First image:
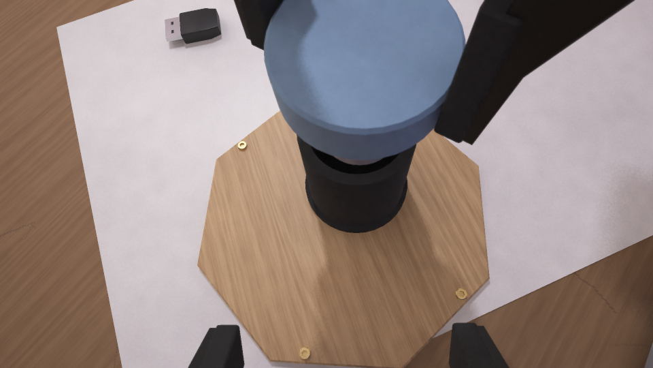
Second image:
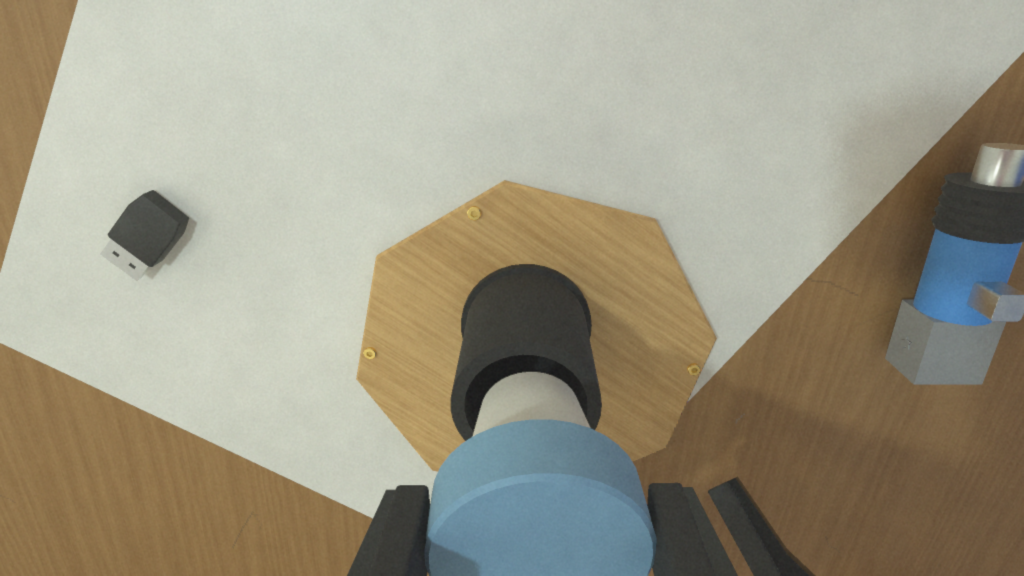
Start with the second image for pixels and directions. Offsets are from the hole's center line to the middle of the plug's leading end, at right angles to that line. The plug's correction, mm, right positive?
-1.1 mm
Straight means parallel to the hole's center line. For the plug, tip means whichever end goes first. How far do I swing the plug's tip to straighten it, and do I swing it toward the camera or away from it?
4°, away from the camera
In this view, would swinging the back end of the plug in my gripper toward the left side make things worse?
No
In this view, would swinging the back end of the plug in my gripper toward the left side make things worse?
No
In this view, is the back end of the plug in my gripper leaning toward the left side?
No
